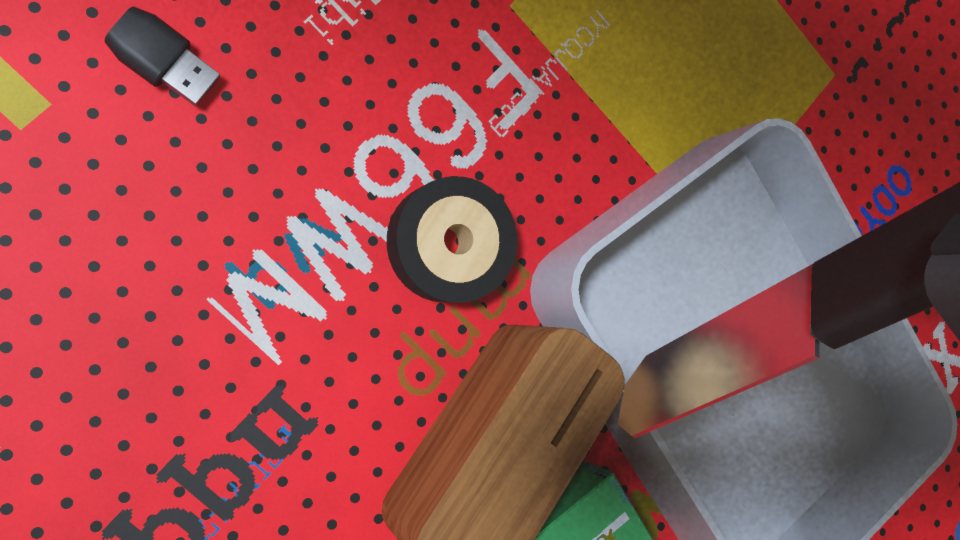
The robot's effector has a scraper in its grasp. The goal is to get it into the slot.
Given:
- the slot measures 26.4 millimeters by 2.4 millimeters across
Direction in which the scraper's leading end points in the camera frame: [-0.48, 0.43, 0.76]
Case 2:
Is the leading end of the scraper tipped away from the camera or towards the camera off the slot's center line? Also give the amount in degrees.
Towards, 5°
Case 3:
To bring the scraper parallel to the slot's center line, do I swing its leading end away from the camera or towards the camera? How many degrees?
Away, 5°
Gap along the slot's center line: 20 mm
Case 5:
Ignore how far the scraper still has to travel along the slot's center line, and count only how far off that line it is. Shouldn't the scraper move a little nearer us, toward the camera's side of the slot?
Yes
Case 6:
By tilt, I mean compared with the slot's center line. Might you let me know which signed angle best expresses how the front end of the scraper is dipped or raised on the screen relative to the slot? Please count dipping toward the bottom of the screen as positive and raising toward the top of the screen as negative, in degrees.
+26°
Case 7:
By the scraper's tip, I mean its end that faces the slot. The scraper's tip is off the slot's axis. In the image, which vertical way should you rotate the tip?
Up
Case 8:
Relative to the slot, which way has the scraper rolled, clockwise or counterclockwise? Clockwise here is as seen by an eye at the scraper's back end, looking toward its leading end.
Counterclockwise
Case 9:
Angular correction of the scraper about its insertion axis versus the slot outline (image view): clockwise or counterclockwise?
clockwise
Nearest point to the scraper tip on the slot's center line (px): (610, 416)
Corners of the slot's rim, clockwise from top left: (597, 368), (602, 372), (556, 447), (550, 443)
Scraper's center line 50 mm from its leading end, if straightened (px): (740, 432)
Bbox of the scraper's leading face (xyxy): [617, 384, 626, 424]
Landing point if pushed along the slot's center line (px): (587, 396)
